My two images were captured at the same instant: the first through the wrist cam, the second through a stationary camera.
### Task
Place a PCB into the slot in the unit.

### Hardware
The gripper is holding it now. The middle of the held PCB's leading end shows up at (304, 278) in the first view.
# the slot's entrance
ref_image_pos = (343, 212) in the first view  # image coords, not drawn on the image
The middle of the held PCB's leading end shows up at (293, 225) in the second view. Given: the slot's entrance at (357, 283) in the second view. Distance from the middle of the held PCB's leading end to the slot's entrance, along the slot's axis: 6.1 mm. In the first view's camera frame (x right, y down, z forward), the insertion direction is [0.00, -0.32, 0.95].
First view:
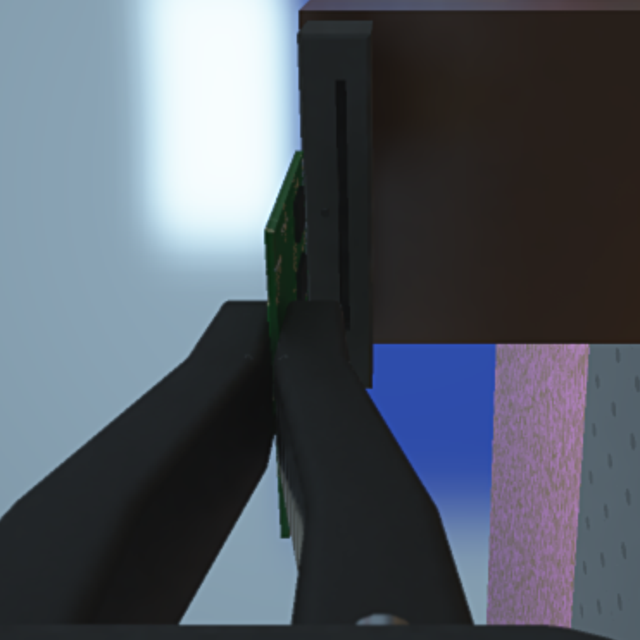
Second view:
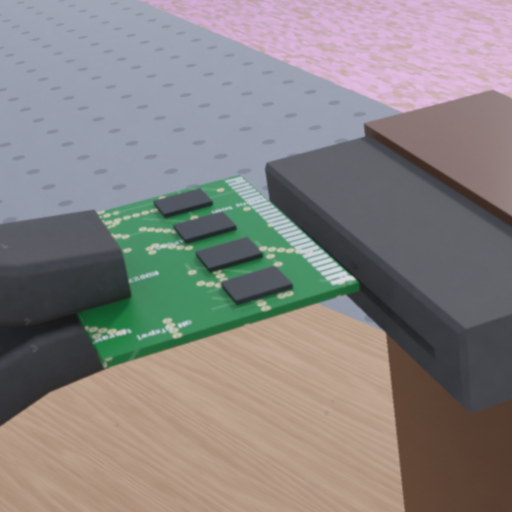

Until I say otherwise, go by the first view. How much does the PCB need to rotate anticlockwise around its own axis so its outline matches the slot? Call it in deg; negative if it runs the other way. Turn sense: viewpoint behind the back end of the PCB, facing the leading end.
0
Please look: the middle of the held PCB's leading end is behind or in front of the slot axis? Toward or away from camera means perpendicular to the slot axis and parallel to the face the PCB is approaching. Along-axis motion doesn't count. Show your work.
The first view: leading end at (304, 278), slot at (343, 212)
The second view: leading end at (293, 225), slot at (357, 283)
Let g be the gap along the axis, d the offset away from the first view's camera, and s the offset to the right in the first view
s ≈ -5.7 mm
In the first view it looks 15.4 mm out along the axis: 0.36 g + 0.93 d + 0.04 s = 15.4
In the second view it looks 8.2 mm out along the axis: 0.94 g + 0.25 d + 0.21 s = 8.2
Solving: g = 6.2 mm, d = 14.4 mm
Final answer: Behind
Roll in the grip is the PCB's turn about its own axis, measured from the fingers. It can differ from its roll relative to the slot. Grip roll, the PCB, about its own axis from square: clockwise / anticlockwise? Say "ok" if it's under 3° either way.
ok
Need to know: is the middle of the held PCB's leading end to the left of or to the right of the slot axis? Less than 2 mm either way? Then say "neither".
Left
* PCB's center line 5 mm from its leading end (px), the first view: (301, 289)
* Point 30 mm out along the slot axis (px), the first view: (334, 271)
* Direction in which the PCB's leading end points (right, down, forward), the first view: [0.00, -0.32, 0.95]
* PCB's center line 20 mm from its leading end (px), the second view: (191, 254)
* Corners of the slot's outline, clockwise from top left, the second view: (296, 222), (433, 347), (434, 359), (297, 232)
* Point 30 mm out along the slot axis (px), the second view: (200, 331)
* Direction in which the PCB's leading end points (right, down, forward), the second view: [0.92, -0.26, 0.30]
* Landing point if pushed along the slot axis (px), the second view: (323, 217)
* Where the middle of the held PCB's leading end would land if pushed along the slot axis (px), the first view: (307, 266)
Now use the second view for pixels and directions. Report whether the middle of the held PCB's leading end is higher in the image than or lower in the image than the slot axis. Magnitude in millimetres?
13.4 mm higher
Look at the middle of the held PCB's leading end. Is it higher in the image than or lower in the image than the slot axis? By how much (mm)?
13.4 mm higher
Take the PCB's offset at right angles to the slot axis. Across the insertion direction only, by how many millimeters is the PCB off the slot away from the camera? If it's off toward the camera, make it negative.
+7.8 mm
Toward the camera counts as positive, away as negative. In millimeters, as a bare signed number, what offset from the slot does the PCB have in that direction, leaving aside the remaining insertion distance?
-7.8
